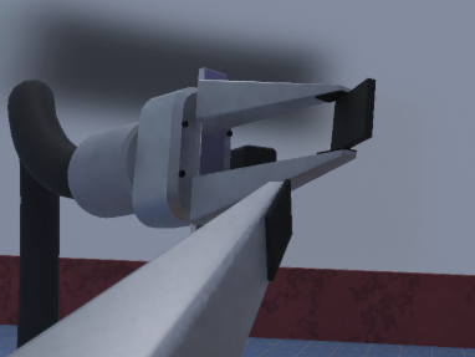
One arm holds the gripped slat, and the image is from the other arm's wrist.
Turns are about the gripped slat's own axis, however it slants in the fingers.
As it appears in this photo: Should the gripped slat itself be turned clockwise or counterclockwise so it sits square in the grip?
Counterclockwise

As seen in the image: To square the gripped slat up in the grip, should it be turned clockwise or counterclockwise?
Counterclockwise

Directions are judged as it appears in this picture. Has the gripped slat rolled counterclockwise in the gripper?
No

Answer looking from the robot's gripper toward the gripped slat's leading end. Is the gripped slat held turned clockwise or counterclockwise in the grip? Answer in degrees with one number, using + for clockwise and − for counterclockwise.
-8
